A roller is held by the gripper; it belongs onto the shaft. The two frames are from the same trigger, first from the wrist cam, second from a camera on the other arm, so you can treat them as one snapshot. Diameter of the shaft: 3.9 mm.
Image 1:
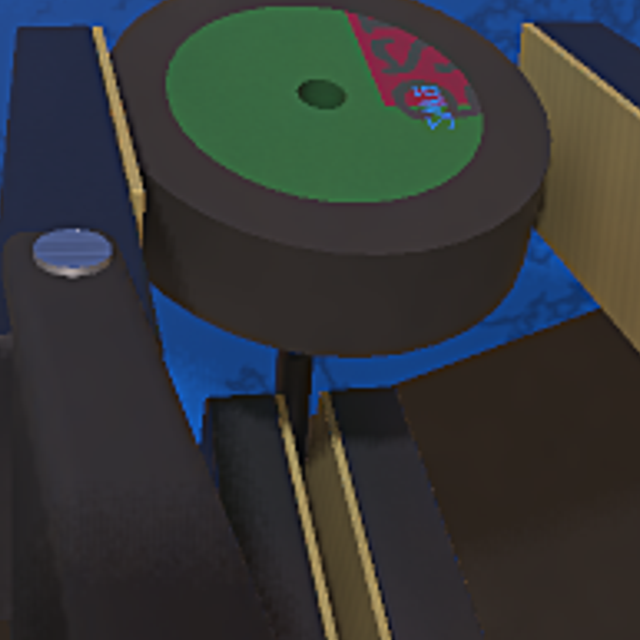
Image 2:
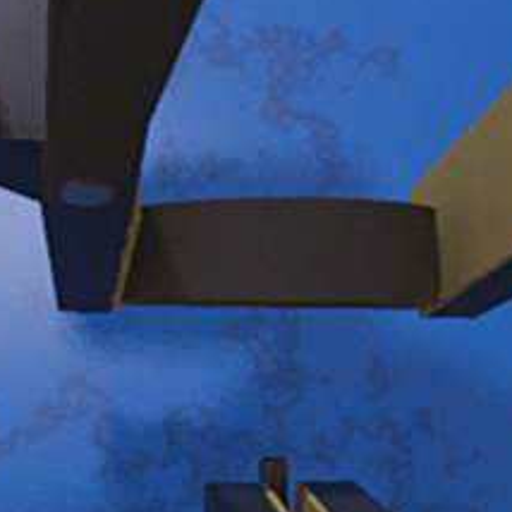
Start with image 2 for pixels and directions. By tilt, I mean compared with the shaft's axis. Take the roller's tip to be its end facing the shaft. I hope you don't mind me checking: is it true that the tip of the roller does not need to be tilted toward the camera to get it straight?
No

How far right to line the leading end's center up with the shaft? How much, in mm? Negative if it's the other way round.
0.0

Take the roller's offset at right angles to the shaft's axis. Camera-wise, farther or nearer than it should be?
Nearer

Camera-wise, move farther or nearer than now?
Farther

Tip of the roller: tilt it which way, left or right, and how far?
2.9° to the right

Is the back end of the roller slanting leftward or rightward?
It slants rightward.

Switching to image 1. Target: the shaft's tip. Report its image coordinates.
(295, 344)

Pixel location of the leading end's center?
(307, 195)

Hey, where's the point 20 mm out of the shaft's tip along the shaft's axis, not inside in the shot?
(307, 185)

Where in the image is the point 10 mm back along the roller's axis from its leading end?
(318, 114)

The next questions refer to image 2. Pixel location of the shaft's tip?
(273, 457)

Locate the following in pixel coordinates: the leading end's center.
(269, 307)

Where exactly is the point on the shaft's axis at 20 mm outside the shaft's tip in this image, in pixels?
(269, 310)

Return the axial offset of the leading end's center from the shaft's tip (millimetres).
20.3 mm

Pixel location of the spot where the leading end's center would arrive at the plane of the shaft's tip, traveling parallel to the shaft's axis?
(273, 458)

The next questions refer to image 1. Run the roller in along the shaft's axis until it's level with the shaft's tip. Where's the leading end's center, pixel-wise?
(295, 358)

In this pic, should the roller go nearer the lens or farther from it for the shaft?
Farther

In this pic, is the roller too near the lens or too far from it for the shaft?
Too near
